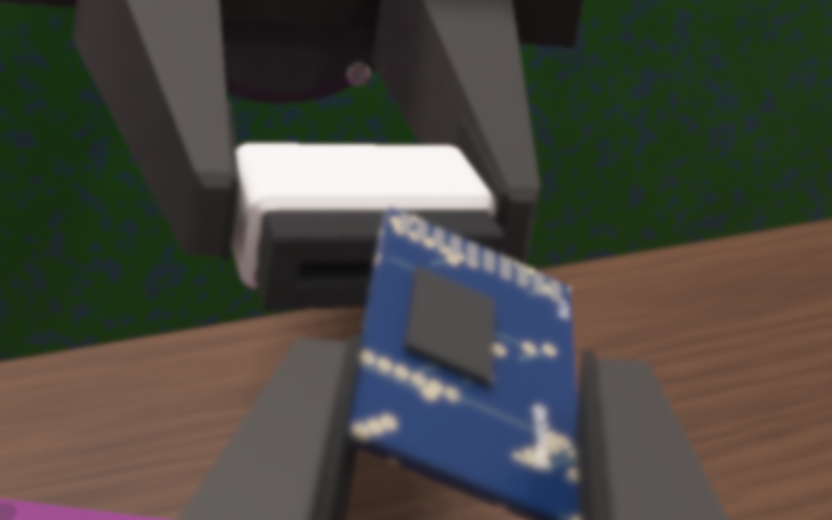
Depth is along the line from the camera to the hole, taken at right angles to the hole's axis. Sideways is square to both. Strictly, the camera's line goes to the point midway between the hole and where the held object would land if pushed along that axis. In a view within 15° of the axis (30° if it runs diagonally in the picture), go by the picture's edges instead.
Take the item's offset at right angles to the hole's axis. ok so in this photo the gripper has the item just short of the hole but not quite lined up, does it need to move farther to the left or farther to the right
farther to the left
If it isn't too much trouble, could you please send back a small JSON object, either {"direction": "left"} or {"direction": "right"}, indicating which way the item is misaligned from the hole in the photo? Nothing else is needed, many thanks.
{"direction": "right"}
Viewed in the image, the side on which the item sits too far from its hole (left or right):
Right
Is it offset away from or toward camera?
Toward
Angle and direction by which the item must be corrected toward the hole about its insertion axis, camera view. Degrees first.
16° counterclockwise
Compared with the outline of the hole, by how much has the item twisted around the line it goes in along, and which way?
Clockwise, 16°.
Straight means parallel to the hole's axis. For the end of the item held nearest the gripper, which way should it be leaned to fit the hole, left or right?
right
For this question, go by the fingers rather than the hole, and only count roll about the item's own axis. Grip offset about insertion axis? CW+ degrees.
+24°
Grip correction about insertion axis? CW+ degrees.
-24°
